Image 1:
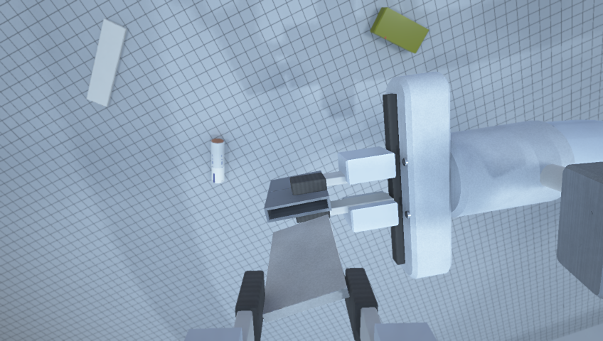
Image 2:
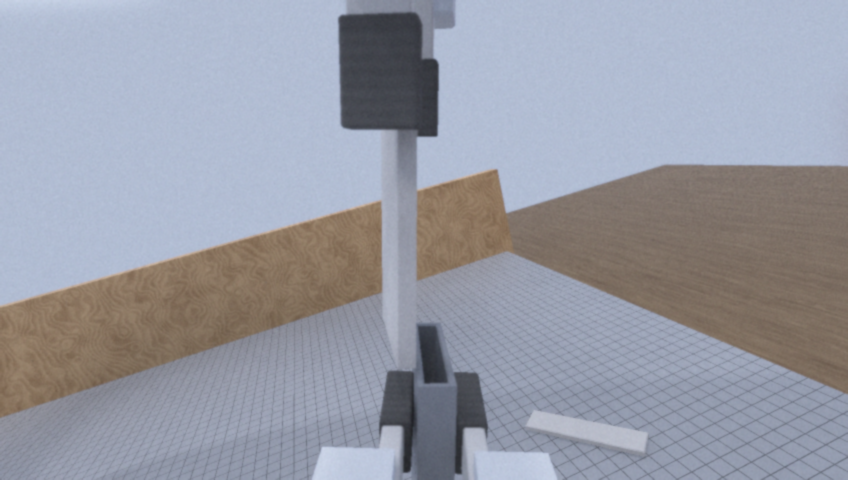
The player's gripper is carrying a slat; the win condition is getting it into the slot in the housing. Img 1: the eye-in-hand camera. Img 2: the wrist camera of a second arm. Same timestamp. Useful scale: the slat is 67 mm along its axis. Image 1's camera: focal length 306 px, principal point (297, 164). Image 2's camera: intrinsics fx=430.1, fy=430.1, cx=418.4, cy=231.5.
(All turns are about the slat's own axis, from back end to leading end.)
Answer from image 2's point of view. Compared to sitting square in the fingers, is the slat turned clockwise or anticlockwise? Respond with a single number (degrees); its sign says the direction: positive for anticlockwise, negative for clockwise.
18

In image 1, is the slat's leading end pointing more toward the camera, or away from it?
Away
